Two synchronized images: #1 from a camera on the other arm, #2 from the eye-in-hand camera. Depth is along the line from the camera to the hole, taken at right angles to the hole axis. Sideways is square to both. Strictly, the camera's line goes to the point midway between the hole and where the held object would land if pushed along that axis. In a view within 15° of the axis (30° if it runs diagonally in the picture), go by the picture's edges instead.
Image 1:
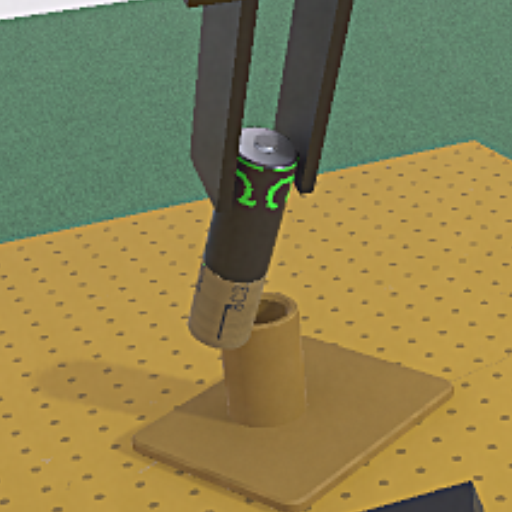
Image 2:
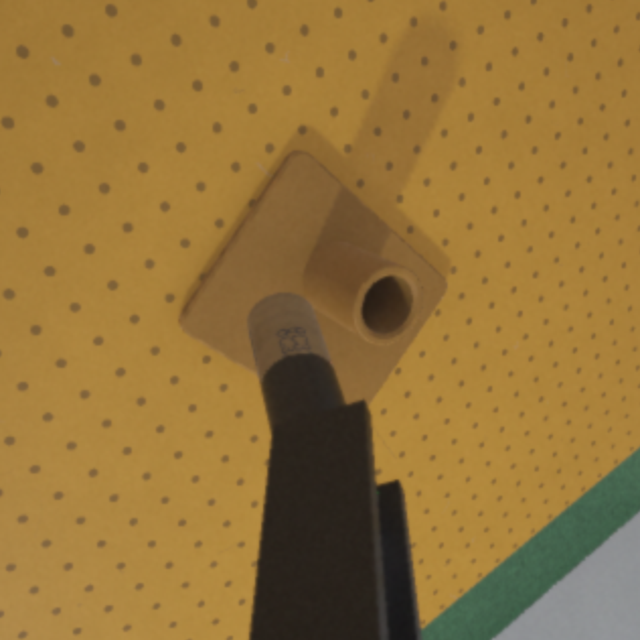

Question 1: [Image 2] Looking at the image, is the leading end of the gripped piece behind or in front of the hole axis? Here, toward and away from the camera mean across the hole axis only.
In front
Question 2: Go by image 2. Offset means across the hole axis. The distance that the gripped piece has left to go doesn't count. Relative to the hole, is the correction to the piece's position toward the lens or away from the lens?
Away from the lens
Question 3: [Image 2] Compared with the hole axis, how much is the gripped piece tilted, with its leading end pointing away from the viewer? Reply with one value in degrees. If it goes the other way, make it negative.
2
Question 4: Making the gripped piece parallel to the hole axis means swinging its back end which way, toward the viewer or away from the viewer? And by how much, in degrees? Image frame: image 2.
Away, 2°
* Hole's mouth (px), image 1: (257, 309)
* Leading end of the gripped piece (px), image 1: (219, 328)
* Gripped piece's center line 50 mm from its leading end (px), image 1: (264, 146)
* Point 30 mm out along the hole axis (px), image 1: (245, 198)
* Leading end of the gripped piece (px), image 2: (281, 319)
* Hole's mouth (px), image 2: (390, 306)
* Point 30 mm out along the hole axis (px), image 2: (465, 344)
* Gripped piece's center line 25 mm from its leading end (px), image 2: (304, 401)
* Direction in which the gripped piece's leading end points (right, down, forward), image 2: [-0.24, -0.65, 0.72]
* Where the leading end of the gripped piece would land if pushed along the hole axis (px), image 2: (256, 302)
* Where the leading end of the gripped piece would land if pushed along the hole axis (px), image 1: (225, 379)
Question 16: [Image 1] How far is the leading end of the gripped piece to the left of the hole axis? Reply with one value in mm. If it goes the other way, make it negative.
9.6
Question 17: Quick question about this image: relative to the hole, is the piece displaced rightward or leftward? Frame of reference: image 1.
It's displaced leftward.
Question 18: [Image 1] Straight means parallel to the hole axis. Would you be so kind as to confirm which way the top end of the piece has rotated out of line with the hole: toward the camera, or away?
Toward
